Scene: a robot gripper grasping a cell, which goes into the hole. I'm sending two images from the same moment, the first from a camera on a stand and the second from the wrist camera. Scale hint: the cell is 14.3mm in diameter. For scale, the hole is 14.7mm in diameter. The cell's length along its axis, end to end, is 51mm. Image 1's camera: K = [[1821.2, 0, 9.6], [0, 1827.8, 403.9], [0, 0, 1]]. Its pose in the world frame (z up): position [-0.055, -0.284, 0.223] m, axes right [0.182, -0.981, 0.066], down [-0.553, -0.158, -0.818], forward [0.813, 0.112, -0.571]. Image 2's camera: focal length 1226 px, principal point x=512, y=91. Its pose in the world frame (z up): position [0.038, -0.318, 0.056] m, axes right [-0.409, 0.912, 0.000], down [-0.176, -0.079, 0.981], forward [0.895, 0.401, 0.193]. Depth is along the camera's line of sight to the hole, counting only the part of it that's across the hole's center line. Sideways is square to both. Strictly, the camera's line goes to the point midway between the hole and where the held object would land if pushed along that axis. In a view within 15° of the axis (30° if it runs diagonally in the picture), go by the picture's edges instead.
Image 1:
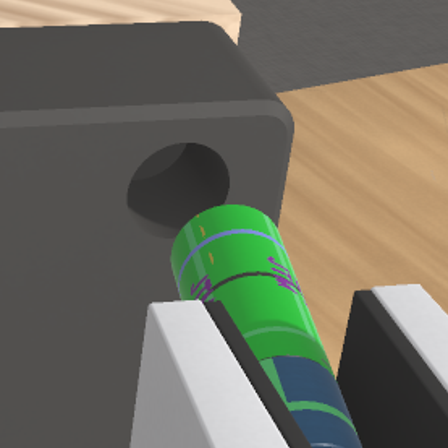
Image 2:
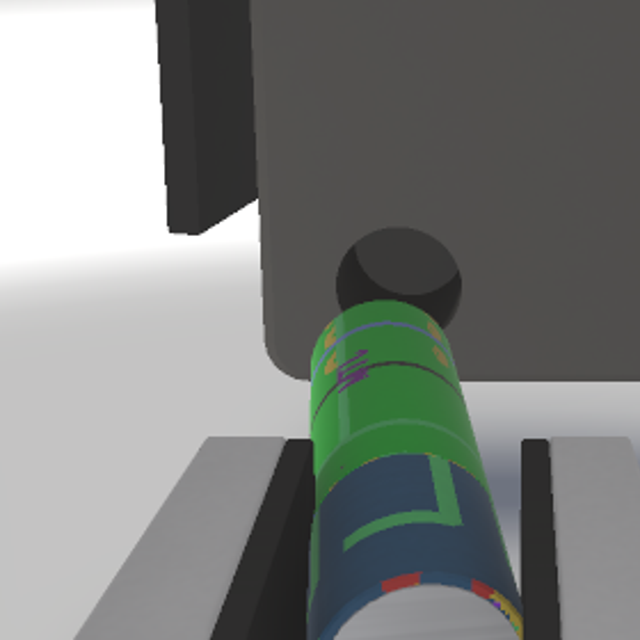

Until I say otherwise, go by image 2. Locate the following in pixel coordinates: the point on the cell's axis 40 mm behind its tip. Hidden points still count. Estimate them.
x=411, y=589
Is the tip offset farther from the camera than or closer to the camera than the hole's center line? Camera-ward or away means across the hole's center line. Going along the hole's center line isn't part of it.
farther
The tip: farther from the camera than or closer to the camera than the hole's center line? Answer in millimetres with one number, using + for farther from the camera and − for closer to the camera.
1
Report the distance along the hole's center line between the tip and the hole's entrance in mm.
19 mm
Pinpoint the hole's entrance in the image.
x=398, y=287
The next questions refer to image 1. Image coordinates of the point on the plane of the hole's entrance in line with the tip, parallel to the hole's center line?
x=180, y=181
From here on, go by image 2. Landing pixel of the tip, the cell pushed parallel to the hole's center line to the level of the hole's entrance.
x=398, y=299
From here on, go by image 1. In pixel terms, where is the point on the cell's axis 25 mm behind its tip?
x=263, y=363
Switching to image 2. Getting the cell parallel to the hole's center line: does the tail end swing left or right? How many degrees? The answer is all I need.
left, 8°
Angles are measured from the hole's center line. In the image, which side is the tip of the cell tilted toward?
Left
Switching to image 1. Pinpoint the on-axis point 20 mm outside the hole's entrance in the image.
x=226, y=266
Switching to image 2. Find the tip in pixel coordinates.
x=381, y=365
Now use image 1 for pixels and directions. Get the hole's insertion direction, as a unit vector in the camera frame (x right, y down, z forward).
[-0.24, -0.57, 0.79]
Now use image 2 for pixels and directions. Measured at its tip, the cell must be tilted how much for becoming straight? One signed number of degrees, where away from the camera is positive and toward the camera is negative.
-3°
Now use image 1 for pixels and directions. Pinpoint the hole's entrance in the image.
x=178, y=191
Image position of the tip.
x=225, y=251
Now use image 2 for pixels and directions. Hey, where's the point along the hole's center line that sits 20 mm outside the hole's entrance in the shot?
x=380, y=357
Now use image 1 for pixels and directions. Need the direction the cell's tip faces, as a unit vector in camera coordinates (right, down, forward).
[-0.08, -0.59, 0.80]
